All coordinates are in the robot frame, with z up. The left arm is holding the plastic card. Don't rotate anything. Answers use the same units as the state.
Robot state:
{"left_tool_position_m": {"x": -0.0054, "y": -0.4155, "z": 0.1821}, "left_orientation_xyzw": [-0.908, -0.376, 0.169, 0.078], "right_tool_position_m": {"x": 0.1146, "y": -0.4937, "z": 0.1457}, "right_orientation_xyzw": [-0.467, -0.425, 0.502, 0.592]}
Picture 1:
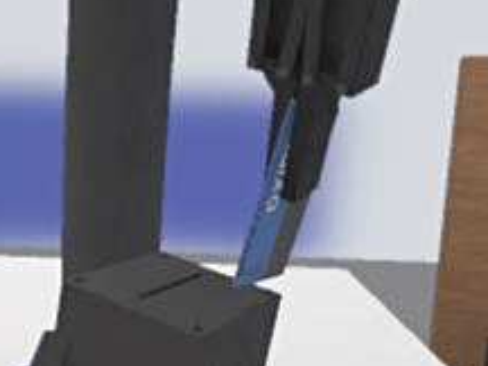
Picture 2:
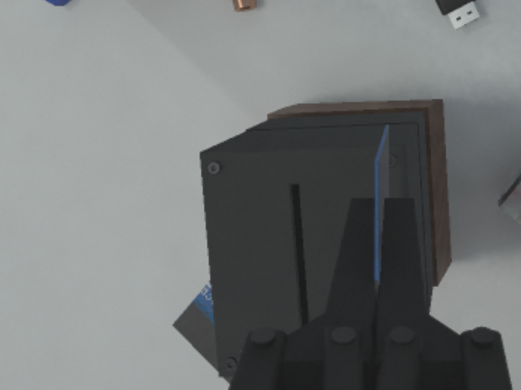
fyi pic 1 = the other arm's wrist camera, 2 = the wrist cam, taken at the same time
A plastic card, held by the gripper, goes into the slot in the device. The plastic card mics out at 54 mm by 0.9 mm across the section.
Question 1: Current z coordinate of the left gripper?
0.1821

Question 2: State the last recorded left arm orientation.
[-0.908, -0.376, 0.169, 0.078]

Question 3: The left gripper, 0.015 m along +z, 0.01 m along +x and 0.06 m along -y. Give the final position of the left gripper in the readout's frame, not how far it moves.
{"x": 0.0046, "y": -0.4755, "z": 0.1971}
